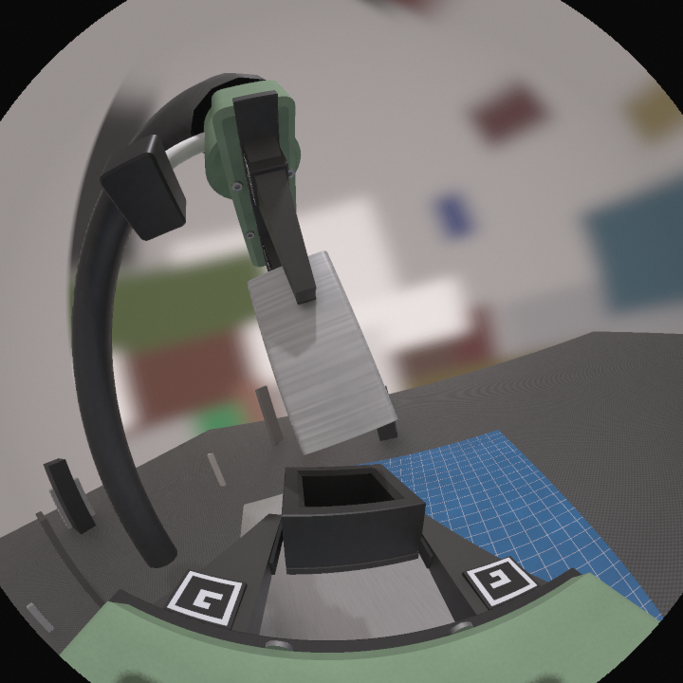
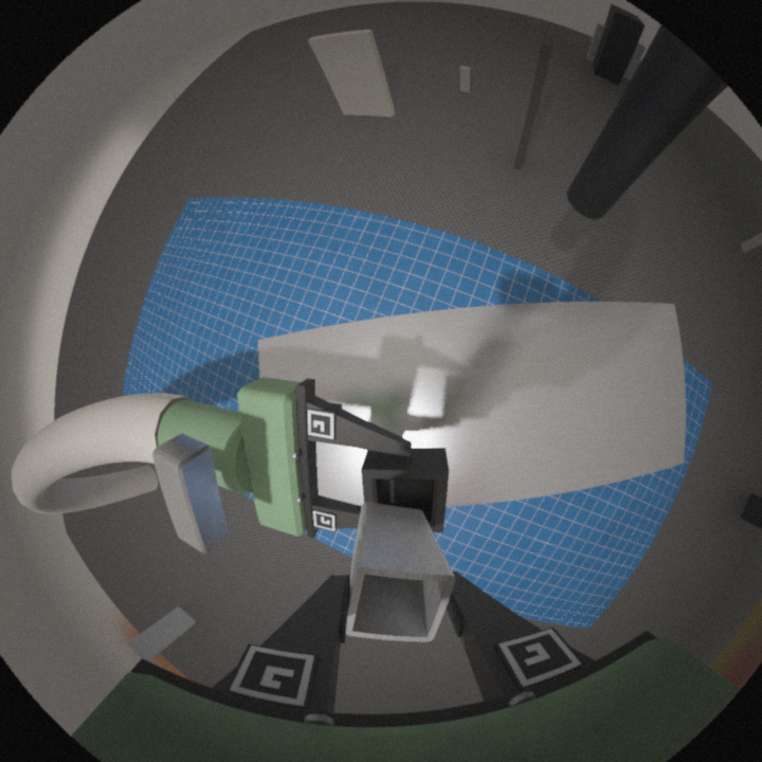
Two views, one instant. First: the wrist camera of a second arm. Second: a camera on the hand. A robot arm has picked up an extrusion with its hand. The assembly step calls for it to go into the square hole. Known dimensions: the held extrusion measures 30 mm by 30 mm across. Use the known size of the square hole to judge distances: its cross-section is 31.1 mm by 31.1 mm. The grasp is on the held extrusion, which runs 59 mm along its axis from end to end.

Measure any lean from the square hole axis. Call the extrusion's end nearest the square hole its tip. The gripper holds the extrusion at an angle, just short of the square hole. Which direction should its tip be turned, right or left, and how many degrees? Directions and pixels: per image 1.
Left, 22 degrees

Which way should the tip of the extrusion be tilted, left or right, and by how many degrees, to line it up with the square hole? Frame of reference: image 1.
Left, 22 degrees

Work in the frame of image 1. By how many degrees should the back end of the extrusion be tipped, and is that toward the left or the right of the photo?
22°, toward the right.

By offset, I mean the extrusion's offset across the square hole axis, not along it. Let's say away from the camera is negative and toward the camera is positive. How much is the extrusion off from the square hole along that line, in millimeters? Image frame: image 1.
+6.9 mm

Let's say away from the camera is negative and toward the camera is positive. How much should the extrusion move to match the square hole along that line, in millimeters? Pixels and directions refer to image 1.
-6.9 mm

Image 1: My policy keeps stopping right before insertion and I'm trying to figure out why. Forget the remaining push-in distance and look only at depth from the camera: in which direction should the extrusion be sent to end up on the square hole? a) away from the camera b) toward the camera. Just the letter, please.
a

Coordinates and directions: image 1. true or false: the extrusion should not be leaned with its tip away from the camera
false

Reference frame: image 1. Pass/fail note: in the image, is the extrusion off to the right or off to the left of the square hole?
Off to the right

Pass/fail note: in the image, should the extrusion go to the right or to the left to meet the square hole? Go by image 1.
To the left

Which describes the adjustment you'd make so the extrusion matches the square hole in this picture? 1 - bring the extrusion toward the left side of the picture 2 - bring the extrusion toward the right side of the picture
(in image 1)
1
